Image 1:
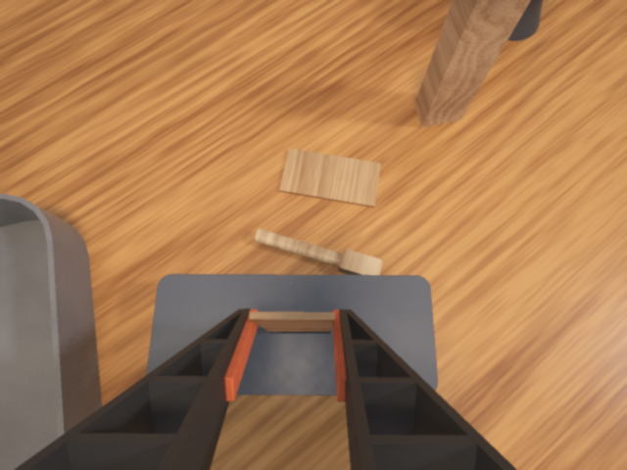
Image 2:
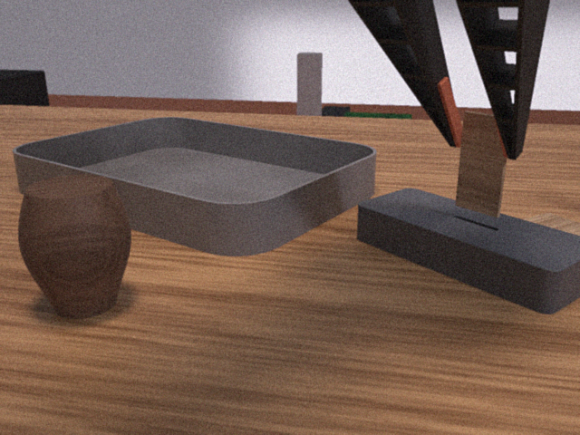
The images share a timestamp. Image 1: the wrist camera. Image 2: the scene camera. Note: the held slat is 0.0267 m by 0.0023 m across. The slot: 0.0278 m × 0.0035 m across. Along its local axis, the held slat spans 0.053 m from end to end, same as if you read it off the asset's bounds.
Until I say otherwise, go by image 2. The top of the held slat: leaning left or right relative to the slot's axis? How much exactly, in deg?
0°

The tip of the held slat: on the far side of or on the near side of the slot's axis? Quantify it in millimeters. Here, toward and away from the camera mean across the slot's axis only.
near side, 0.2 mm
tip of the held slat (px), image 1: [299, 328]
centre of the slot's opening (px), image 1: [299, 329]
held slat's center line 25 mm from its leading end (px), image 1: [296, 323]
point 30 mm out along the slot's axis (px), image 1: [296, 323]
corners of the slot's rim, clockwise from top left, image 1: [269, 325], [330, 325], [330, 333], [269, 333]
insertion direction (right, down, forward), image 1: [0.00, 0.31, 0.95]
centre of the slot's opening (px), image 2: [475, 222]
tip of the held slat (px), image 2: [476, 211]
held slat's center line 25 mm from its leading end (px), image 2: [481, 167]
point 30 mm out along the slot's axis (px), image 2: [481, 170]
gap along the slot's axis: 6.9 mm
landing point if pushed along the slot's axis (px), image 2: [475, 223]
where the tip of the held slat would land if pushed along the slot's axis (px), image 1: [300, 329]
